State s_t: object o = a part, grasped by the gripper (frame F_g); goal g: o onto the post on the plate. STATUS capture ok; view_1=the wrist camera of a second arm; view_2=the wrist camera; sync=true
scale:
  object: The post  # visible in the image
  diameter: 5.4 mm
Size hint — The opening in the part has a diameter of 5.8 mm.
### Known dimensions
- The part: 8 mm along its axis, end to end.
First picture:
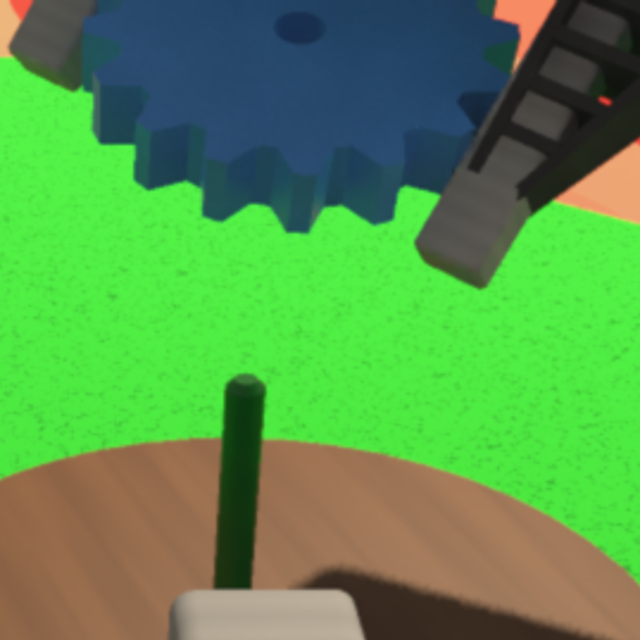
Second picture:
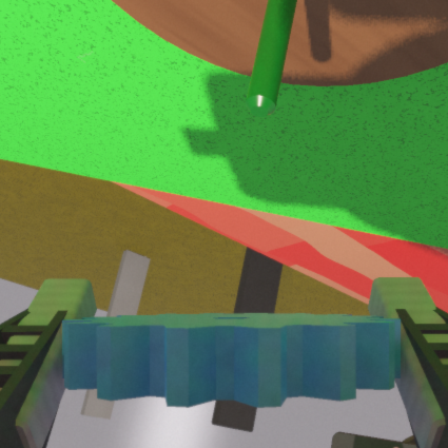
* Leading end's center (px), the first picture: (292, 88)
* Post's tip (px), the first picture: (246, 378)
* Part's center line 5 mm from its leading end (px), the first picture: (297, 51)
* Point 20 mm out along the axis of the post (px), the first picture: (255, 231)
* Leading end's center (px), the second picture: (230, 318)
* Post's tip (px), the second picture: (259, 111)
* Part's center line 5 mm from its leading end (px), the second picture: (231, 350)
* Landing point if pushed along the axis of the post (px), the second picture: (273, 106)
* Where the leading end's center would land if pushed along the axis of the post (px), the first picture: (270, 377)
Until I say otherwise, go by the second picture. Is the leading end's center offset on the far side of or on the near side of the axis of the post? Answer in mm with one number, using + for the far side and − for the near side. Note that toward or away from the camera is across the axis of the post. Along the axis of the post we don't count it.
-2
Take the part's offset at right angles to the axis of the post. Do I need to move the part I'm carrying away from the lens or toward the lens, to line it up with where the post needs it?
I need to move it away from the lens.
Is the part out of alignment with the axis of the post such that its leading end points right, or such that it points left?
Left
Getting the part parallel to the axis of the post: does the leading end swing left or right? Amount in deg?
12 degrees right
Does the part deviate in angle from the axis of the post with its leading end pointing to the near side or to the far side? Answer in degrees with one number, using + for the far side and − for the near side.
-14
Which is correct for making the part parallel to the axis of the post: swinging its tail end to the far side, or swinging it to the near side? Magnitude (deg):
14 degrees to the near side
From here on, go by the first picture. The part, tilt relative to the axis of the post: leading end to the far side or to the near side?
Far side
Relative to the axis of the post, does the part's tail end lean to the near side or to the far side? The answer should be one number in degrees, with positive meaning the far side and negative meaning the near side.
-18
